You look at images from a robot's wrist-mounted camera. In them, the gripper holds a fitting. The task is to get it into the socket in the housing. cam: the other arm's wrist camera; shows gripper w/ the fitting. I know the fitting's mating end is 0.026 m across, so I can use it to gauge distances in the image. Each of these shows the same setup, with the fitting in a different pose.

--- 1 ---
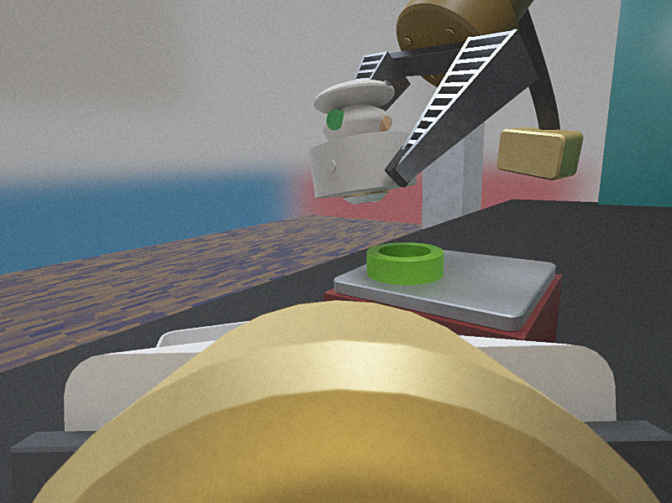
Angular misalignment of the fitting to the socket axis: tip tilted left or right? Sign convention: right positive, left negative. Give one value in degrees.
6

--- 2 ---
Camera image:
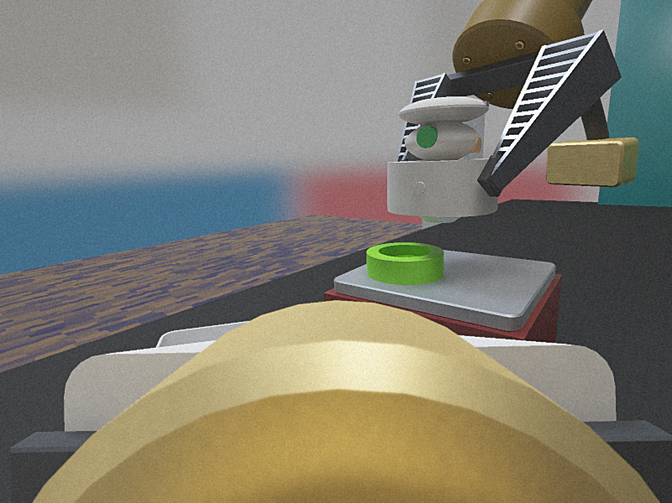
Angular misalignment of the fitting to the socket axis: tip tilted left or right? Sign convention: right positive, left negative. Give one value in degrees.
0

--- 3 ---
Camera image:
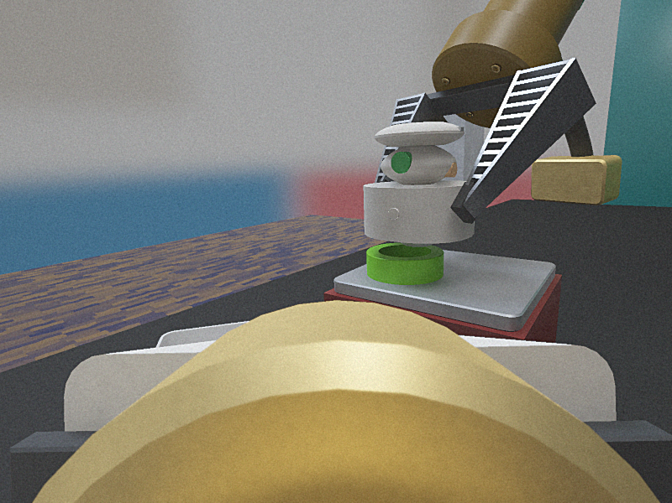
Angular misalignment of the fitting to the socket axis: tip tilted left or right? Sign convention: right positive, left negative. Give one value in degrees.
0

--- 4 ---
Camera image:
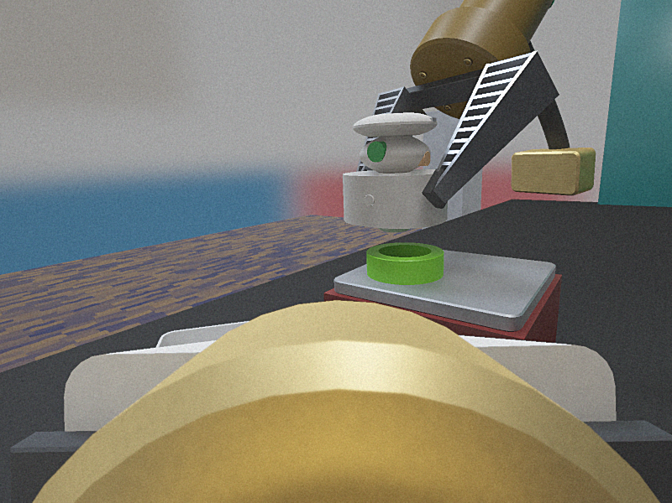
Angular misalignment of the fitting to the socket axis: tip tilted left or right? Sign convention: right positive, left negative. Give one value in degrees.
0

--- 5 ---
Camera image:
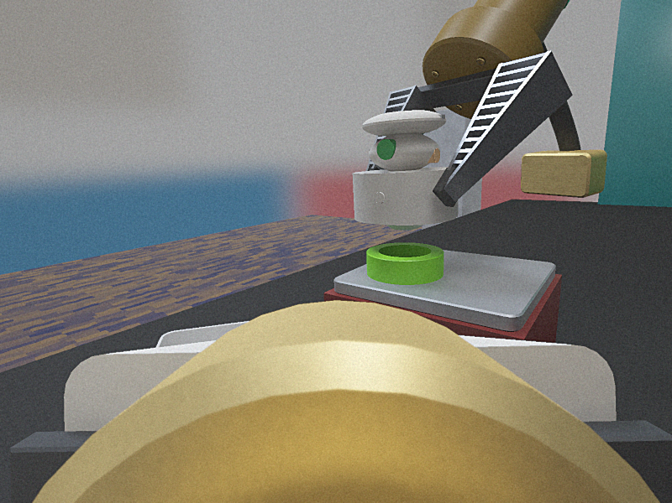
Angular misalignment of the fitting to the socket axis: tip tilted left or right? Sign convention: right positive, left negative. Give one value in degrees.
1
